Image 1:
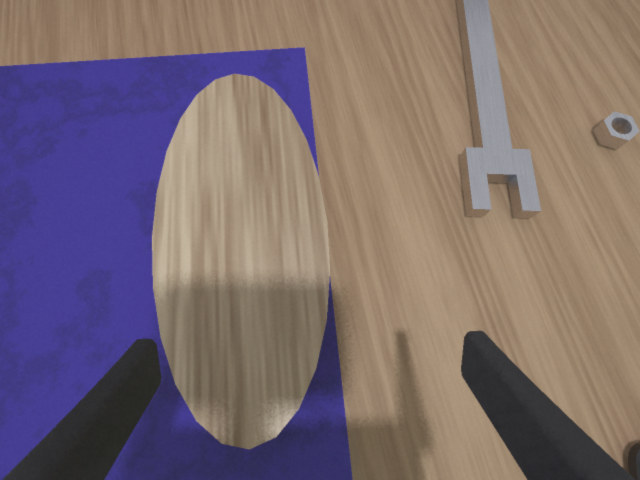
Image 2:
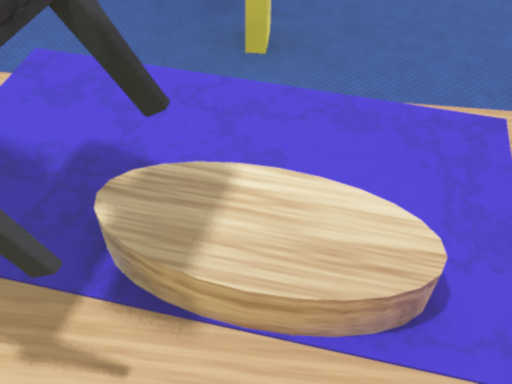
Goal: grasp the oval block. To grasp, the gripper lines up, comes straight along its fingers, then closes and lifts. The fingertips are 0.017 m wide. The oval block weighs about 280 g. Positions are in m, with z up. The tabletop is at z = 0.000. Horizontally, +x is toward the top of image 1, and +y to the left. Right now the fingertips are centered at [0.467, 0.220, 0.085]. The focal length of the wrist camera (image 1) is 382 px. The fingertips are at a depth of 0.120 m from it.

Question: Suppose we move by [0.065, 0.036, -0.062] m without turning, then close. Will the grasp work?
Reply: Yes
